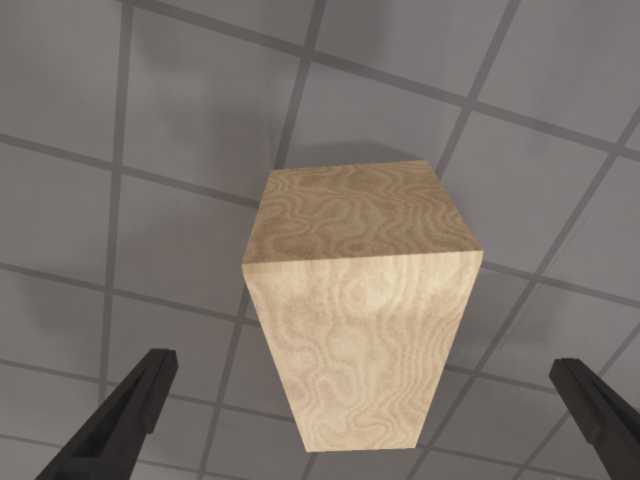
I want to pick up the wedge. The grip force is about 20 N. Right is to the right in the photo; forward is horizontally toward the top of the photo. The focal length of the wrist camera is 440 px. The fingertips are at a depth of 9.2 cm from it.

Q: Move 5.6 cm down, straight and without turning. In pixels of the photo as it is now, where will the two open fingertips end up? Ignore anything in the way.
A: (229, 232) and (472, 238)

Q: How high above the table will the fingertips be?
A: -1.9 cm

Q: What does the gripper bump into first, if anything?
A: The table

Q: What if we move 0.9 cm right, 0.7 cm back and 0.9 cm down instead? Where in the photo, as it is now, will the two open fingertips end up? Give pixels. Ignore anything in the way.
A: (229, 354) and (562, 361)

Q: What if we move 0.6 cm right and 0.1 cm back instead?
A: (206, 360) and (578, 369)

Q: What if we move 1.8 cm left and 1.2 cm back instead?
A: (105, 396) and (456, 404)
